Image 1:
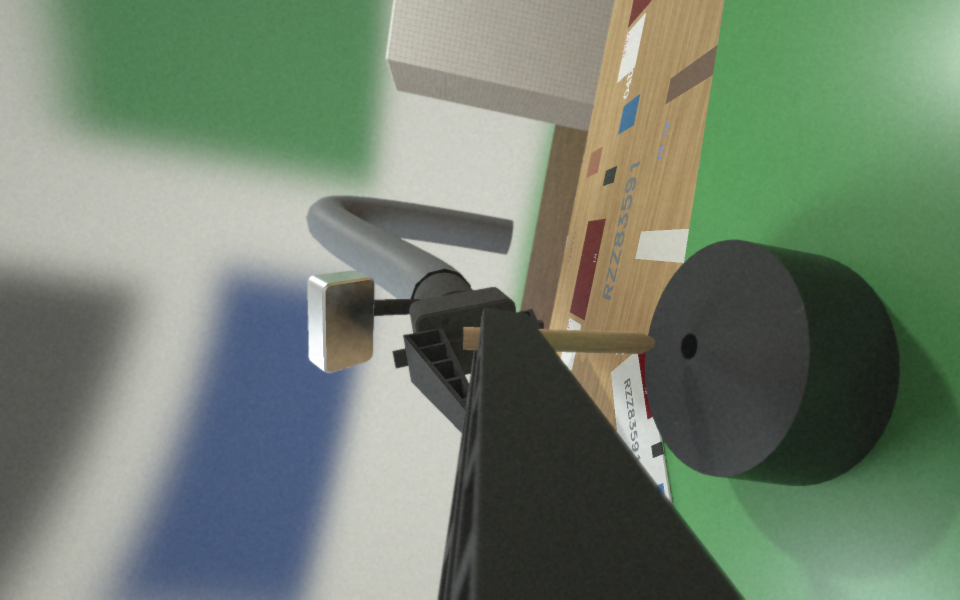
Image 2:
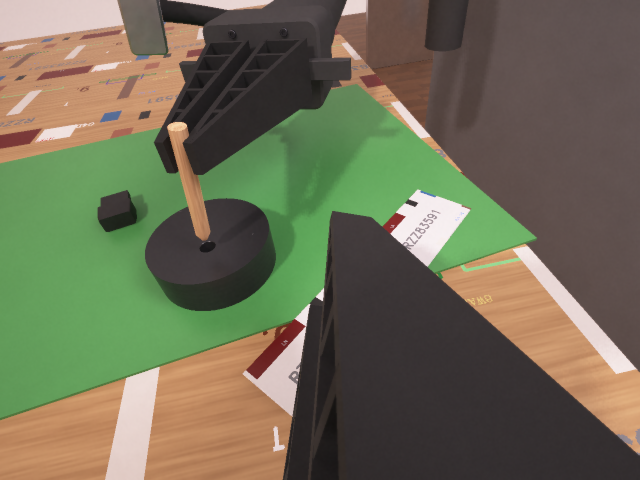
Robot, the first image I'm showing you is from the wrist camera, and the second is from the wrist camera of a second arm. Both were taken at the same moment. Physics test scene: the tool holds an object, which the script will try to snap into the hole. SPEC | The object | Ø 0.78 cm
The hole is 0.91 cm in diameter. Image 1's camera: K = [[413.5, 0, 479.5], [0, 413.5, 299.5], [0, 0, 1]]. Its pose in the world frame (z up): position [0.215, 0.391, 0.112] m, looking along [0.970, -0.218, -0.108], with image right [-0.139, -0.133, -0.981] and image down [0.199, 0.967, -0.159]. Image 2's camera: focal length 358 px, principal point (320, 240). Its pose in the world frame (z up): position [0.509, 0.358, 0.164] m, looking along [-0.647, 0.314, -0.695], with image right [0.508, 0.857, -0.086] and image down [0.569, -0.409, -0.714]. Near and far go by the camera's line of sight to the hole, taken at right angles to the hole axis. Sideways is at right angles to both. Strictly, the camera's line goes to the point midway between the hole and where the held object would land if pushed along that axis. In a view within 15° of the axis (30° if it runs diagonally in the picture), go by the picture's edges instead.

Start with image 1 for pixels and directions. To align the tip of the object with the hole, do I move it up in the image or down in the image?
Up
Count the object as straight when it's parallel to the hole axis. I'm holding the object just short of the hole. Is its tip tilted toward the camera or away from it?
Toward the camera.
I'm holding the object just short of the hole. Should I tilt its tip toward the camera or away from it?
Away from the camera.
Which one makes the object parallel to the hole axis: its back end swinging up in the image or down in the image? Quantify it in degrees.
Up, 7°
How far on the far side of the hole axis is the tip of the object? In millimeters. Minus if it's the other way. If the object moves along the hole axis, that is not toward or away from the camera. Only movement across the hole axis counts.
4.6
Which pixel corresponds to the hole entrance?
(688, 346)
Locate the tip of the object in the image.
(652, 343)
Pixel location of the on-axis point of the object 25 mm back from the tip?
(581, 341)
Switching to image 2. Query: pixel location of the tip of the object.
(204, 238)
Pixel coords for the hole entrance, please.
(207, 246)
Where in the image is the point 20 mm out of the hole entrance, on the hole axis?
(196, 220)
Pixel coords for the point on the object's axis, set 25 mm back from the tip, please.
(195, 203)
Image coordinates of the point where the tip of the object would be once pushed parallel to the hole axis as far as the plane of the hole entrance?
(210, 251)
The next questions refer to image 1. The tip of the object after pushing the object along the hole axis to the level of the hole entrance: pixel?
(680, 347)
